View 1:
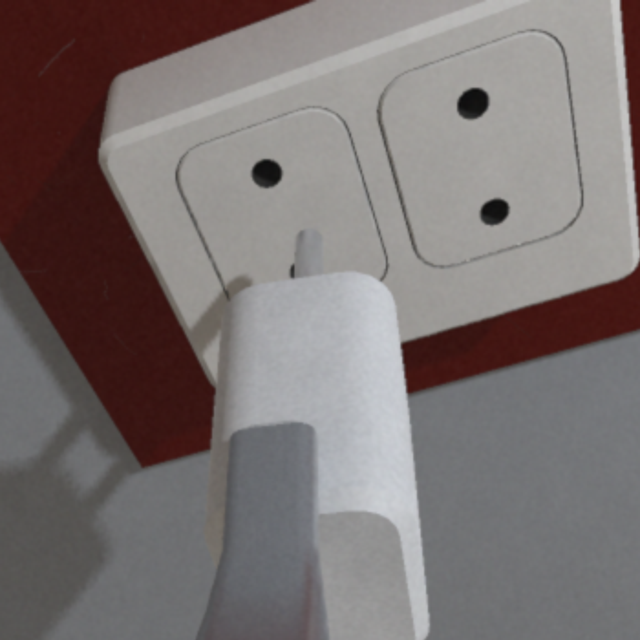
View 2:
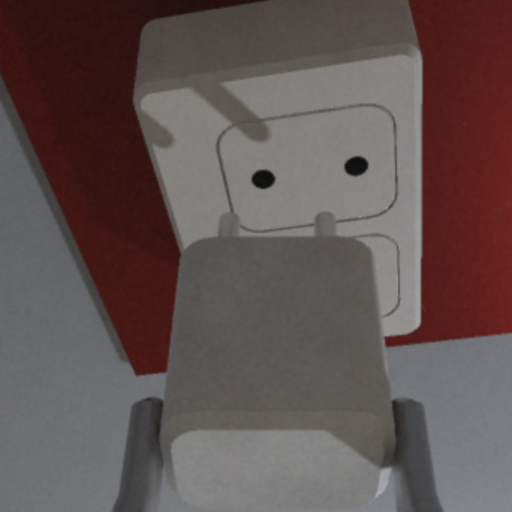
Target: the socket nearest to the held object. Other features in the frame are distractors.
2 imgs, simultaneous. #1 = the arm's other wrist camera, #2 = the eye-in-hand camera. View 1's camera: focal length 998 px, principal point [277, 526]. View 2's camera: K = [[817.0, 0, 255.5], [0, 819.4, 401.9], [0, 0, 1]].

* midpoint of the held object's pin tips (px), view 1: [318, 289]
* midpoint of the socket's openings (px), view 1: [286, 224]
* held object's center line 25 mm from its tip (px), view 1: [320, 394]
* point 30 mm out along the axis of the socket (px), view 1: [295, 337]
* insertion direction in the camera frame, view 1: [-0.04, -0.74, 0.67]
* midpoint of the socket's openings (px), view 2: [309, 172]
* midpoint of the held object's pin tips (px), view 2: [277, 219]
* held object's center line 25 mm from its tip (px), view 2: [277, 305]
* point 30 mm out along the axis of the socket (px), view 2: [318, 278]
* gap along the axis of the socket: 9.4 mm
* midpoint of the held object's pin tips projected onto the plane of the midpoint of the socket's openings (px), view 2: [275, 188]
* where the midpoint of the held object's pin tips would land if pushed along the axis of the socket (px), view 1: [315, 256]
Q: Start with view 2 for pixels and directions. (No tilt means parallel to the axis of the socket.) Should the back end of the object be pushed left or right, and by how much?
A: Right, 2°
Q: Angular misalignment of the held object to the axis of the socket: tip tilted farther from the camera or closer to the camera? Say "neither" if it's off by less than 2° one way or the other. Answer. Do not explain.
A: farther
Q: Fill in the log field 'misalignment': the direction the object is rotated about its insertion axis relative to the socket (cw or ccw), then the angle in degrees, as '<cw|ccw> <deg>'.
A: cw 8
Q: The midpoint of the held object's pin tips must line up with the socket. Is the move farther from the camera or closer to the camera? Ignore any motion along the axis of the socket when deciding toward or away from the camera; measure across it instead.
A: closer
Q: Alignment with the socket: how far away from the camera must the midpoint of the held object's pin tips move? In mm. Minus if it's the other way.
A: -3.2
